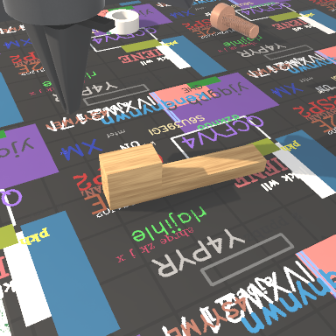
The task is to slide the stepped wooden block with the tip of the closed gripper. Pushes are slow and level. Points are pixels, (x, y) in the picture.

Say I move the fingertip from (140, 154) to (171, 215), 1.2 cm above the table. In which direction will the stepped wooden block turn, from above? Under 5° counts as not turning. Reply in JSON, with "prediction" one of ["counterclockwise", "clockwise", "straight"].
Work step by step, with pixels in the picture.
In the picture, it goes mostly down.
The center of mass is at (166, 173).
The push's line passes left of the center of mass.
Pushing down, left of the center of mass, turns it counterclockwise.
Answer: {"prediction": "counterclockwise"}
